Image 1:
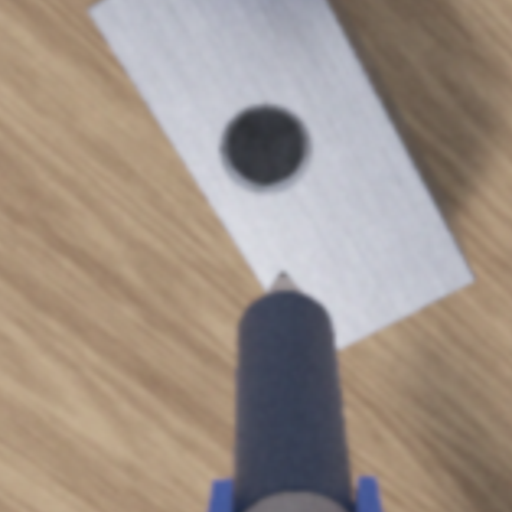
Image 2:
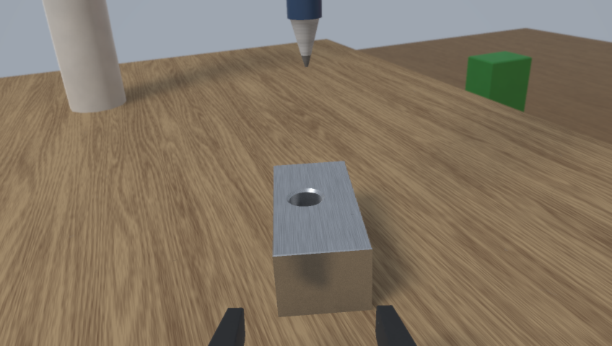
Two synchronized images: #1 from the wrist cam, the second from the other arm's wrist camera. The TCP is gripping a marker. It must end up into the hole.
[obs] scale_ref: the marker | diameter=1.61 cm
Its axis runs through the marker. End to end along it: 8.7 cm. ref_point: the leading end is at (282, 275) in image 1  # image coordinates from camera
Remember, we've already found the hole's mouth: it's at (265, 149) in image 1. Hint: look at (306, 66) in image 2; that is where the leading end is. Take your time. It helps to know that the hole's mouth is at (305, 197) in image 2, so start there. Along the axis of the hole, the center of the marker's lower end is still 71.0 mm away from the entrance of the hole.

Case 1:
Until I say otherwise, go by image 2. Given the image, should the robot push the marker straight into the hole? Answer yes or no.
No. Move the marker 4.2 mm left. Then push it straight in.
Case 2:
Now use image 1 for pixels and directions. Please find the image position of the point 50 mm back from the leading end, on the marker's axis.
(289, 422)
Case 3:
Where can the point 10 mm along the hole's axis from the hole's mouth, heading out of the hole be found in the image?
(265, 165)
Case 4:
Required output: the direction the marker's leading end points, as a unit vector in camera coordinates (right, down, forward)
[0.00, -0.57, 0.83]
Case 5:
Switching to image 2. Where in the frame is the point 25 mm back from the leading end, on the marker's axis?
(304, 12)
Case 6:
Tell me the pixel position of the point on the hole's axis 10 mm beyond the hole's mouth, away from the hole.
(304, 180)
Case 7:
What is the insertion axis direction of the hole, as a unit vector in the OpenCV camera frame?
[0.05, 0.90, 0.43]
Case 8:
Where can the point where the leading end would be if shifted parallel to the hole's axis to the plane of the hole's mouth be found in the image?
(313, 196)
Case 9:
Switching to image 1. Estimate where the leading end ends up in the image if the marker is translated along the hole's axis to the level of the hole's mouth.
(281, 140)
